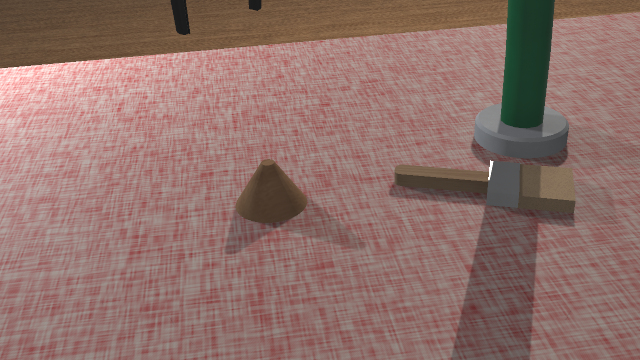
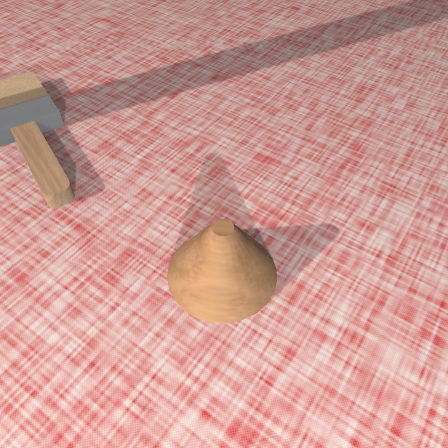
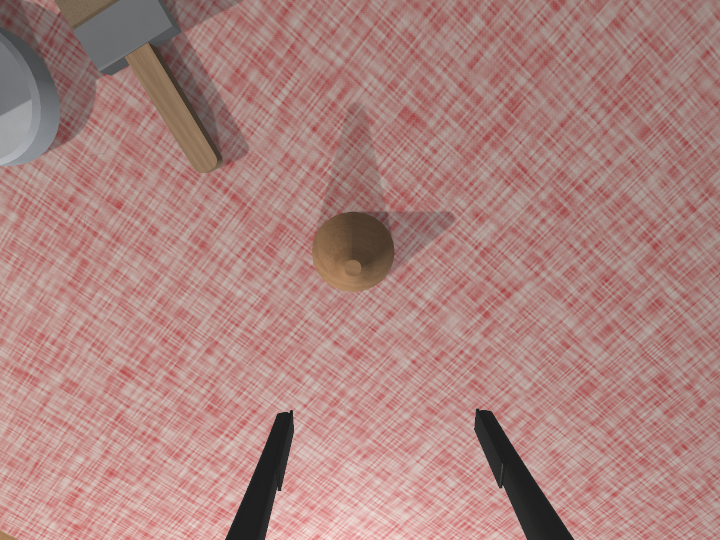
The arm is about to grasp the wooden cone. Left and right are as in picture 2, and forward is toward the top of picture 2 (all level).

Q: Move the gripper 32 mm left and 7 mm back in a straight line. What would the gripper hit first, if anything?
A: Nothing
